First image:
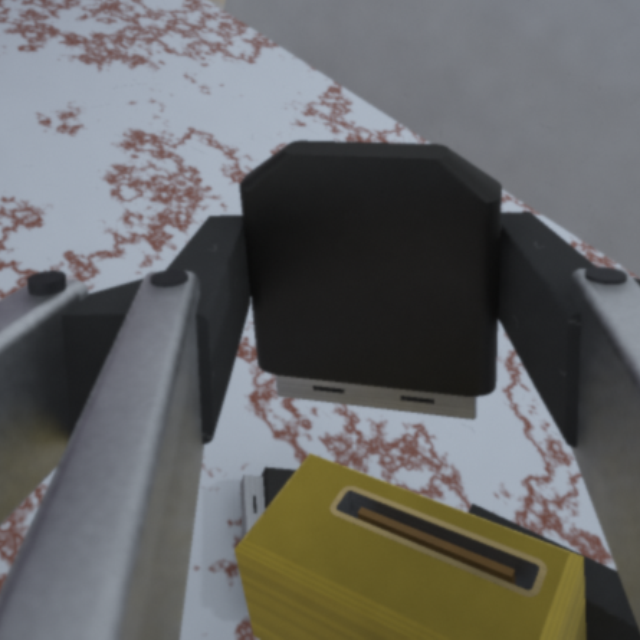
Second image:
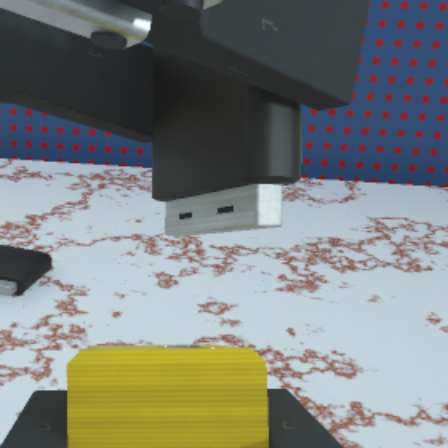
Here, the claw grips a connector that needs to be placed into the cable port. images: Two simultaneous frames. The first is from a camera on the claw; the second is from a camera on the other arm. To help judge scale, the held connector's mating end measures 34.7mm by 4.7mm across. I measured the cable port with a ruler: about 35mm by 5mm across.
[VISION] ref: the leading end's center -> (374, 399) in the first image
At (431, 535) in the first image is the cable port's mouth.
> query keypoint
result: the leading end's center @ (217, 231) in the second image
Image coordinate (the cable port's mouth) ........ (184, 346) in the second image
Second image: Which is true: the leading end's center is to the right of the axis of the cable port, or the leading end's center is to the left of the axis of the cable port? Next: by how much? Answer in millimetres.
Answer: right, 5.6 mm
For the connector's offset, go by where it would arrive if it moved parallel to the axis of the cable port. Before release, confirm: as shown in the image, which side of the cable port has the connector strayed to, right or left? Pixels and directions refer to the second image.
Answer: Right
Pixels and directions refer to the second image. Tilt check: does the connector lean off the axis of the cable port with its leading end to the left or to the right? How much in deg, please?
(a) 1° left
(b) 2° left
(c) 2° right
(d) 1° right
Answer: b
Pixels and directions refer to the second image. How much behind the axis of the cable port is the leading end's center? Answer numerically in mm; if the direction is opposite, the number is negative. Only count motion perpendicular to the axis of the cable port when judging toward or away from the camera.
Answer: 12.4
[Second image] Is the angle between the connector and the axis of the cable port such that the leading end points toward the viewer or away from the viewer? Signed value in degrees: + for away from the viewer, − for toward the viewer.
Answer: 4
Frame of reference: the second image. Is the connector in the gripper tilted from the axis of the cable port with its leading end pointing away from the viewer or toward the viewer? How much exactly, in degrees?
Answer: away, 4°
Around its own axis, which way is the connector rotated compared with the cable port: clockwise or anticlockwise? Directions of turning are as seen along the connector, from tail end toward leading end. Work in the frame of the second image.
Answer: anticlockwise
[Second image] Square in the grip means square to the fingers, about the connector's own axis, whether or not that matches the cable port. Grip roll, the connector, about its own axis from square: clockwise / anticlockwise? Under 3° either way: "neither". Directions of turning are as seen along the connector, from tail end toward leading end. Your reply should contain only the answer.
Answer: clockwise
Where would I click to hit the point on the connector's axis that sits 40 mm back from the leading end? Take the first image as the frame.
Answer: (366, 193)
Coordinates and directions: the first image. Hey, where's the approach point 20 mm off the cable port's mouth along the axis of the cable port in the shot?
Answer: (420, 440)
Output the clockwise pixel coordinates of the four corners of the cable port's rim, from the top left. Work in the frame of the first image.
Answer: (348, 489), (541, 566), (531, 592), (334, 509)
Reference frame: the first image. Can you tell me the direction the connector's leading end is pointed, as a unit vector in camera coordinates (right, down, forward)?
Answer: [0.08, 0.94, 0.34]
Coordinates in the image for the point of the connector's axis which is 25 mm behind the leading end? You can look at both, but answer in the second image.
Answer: (218, 81)
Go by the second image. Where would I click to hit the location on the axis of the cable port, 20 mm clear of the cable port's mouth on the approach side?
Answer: (181, 216)
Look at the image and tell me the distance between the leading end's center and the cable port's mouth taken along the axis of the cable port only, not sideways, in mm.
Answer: 18.9 mm
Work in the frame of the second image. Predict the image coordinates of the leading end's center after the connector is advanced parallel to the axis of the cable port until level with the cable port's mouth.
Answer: (219, 345)
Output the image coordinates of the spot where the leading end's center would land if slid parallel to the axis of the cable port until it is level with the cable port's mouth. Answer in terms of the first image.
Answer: (386, 483)
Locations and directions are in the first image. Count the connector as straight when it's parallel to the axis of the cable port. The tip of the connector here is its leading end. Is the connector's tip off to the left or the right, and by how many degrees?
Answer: The left, 4°
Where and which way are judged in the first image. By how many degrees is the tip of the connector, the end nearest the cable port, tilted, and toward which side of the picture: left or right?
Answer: 4° to the left
